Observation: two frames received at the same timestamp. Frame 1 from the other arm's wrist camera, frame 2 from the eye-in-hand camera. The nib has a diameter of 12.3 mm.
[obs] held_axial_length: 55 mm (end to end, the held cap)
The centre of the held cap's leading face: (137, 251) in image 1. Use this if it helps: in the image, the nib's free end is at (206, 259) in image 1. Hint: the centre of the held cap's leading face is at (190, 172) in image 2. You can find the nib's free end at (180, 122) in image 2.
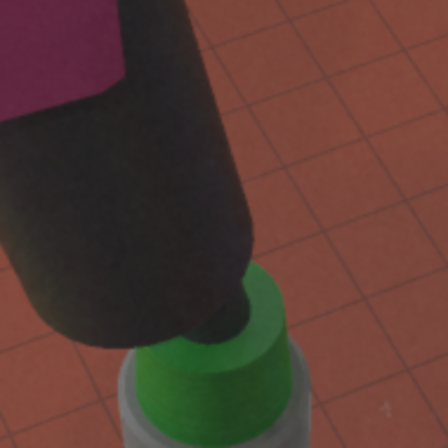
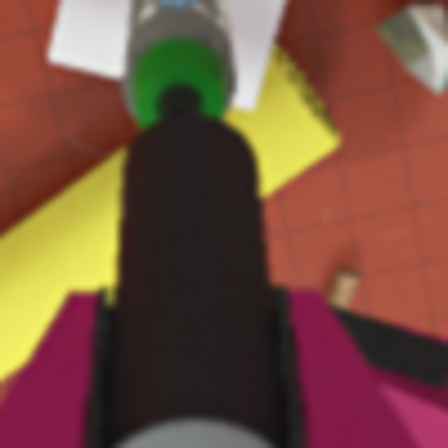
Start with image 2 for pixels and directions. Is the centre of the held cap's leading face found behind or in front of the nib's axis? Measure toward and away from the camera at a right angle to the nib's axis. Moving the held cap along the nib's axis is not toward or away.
behind

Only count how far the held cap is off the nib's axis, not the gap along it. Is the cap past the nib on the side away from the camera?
Yes

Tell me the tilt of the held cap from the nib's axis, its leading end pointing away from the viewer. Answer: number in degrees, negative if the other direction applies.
-10

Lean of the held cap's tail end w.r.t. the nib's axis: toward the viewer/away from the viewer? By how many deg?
10° away
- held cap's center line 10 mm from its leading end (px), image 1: (102, 162)
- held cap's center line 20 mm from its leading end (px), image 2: (192, 267)
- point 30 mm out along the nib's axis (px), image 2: (182, 218)
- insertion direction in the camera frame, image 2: [-0.01, -0.41, 0.91]
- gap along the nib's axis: 3.9 mm
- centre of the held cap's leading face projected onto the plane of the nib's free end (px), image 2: (190, 161)
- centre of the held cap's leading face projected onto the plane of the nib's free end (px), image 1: (141, 285)
